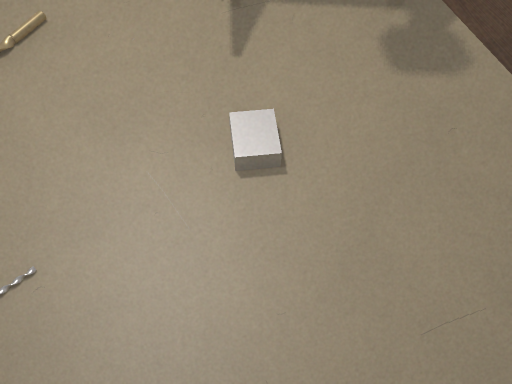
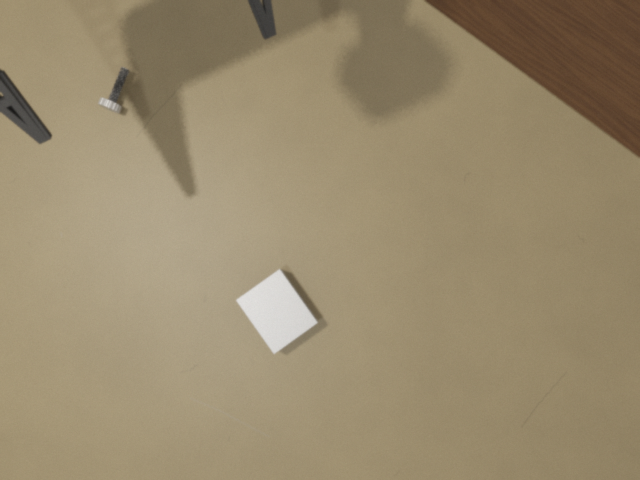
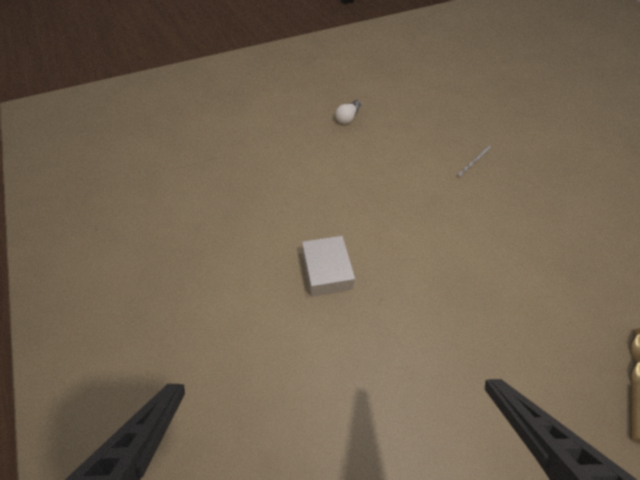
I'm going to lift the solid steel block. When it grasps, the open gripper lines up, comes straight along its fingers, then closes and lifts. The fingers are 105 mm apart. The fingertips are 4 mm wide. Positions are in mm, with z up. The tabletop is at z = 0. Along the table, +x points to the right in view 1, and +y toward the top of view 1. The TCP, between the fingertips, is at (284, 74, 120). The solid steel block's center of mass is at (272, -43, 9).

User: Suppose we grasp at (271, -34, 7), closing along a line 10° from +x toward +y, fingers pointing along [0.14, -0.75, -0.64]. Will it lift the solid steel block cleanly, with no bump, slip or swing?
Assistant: Yes.
